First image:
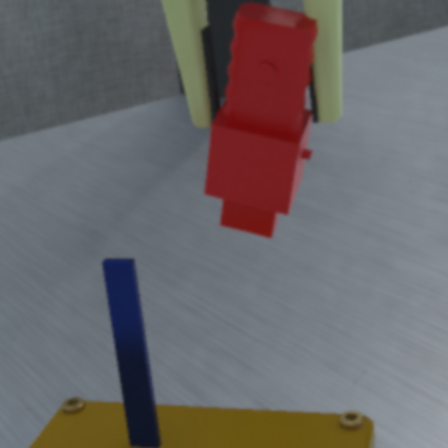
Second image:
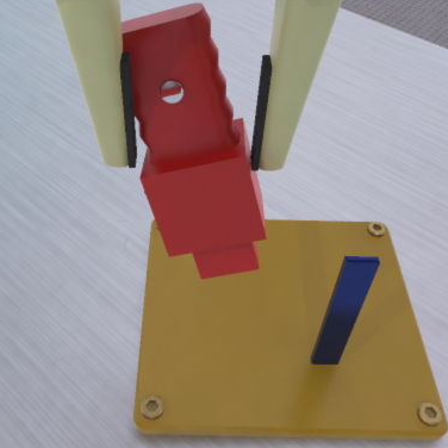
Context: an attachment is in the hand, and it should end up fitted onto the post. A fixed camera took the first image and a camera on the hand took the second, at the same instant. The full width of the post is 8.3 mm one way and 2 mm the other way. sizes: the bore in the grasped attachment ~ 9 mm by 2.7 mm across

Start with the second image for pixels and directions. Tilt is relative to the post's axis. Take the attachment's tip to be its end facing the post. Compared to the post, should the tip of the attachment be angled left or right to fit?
Left.

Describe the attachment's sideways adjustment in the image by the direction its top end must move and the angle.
Right, 20°

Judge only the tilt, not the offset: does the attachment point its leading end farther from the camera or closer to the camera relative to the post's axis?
Closer

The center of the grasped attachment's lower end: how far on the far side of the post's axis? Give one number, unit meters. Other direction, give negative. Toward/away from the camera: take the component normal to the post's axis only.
-0.0173

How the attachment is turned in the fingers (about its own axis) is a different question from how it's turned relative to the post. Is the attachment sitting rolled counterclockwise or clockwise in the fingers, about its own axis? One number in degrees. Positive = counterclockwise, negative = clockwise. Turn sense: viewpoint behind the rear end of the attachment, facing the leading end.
-2
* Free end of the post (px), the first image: [117, 259]
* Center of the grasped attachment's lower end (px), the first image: [248, 224]
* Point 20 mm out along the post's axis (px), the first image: [106, 184]
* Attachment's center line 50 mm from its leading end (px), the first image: [272, 47]
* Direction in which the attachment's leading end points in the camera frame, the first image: [-0.09, 0.88, 0.47]
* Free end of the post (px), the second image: [362, 258]
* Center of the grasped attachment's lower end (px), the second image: [229, 265]
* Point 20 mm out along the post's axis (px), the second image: [383, 202]
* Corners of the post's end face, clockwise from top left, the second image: [347, 256], [377, 256], [378, 260], [348, 259]
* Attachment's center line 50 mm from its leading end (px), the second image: [167, 61]
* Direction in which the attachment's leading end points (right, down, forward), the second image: [0.26, 0.83, 0.49]
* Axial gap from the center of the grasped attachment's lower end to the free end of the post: 0.0060 m
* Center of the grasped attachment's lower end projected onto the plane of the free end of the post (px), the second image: [228, 280]
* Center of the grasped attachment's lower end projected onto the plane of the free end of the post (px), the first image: [251, 247]

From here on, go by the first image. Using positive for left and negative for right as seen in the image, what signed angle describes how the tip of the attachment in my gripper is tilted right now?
10°

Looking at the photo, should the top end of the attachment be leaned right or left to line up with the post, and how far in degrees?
Left, 10°
